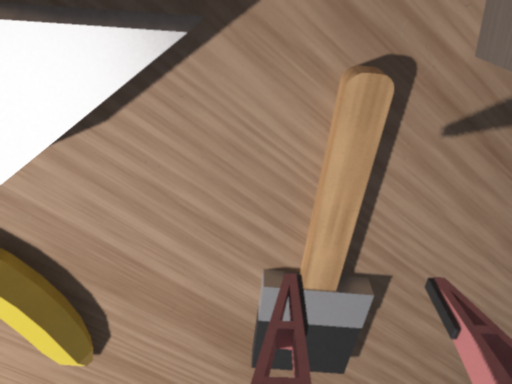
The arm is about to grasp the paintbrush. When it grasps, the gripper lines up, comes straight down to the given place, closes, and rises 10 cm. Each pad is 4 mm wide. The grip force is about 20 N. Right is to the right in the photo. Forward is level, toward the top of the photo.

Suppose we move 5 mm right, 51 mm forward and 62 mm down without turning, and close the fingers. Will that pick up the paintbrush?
No

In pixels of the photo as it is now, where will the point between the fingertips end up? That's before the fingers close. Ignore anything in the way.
(358, 61)

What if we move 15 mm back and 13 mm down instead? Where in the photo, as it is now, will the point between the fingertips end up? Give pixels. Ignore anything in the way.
(348, 283)

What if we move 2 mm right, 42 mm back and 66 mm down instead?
(325, 247)

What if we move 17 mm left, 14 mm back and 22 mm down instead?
(297, 263)

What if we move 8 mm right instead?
(389, 280)

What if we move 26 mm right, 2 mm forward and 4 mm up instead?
(455, 285)

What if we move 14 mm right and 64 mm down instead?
(361, 178)

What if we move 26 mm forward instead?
(378, 209)
